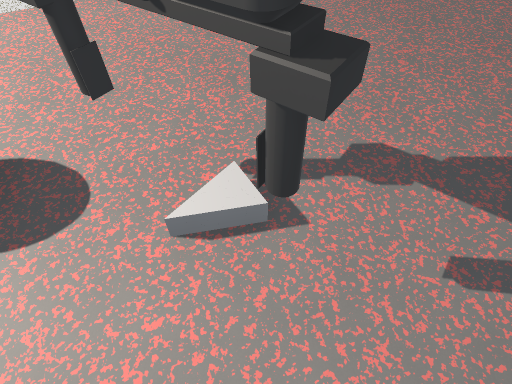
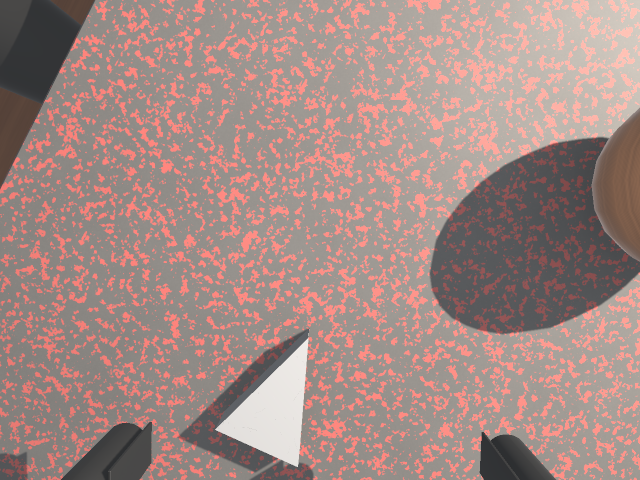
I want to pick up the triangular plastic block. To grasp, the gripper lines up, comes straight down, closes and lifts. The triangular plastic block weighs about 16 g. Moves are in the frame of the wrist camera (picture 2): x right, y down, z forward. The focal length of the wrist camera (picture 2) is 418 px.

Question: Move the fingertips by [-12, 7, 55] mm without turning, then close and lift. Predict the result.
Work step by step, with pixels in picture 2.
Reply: Open fingertips: [173, 399] and [408, 406]
Their height above the table: 5 mm
Way in: clear.
The fingers overlap it by 12 mm from their tips.
Width at the pads: 31 mm
Once gripped, the pads press on it about 20° from head-on.
Weight: about 16 g
Center of mass: [275, 403], 5 mm horizontally from the middle of where it's gripped
The pads can hold that.
Answer: It's held firmly, and lifts cleanly.
